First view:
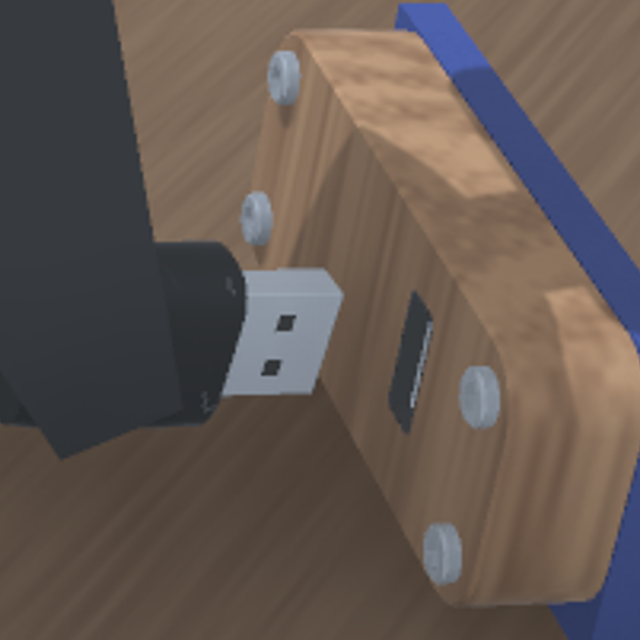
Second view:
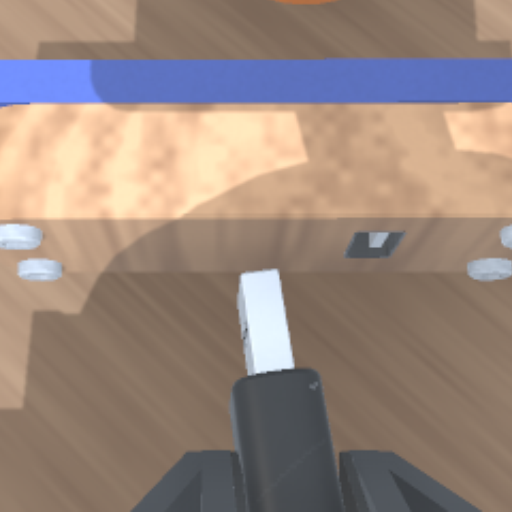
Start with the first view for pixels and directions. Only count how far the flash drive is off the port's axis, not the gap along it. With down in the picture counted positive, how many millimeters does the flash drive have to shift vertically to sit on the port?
3.2 mm

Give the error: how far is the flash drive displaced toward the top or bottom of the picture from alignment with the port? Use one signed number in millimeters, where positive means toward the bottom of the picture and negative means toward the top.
-3.2 mm

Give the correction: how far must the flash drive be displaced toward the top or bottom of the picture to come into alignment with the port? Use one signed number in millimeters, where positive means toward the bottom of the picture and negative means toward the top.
+3.2 mm

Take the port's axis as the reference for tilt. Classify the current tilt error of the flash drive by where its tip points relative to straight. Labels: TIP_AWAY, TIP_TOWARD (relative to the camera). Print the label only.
TIP_AWAY

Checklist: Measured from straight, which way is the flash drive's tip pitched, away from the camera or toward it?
The tip is pitched 9° away from the camera.

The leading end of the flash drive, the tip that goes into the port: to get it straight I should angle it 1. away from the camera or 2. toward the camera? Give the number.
2

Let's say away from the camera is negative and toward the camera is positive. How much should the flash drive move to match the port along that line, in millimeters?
+14.5 mm

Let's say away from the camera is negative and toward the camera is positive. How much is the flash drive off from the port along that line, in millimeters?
-14.5 mm

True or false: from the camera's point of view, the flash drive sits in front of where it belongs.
False
